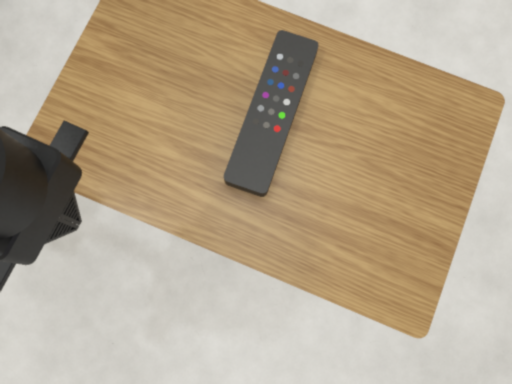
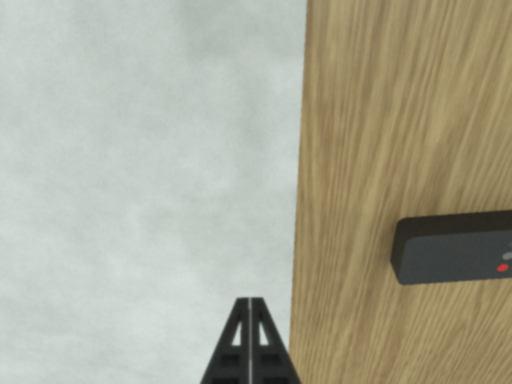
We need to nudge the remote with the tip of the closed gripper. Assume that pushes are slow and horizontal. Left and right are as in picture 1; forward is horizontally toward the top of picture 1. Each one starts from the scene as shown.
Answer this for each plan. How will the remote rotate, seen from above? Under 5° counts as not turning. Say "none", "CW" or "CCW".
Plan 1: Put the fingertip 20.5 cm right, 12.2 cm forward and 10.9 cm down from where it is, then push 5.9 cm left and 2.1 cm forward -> CW
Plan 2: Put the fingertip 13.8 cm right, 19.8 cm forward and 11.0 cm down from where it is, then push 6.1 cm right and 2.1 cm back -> CW
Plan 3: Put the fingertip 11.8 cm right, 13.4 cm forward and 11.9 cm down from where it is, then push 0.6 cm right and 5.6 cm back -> CCW
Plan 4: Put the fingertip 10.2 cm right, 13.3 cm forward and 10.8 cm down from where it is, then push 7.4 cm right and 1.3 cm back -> CCW
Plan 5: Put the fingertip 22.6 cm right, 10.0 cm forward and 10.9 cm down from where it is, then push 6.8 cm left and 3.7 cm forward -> CW
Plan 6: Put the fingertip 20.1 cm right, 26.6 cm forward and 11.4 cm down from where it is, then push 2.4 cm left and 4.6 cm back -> none
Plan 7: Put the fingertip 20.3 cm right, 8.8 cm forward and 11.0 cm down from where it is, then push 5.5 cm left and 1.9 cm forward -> CW
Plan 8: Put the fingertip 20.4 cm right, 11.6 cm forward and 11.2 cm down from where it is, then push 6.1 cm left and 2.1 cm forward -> CW
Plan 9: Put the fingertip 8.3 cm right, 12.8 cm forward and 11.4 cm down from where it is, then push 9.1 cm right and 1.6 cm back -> CCW
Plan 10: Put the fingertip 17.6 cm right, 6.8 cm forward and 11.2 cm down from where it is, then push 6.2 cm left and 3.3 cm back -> CW
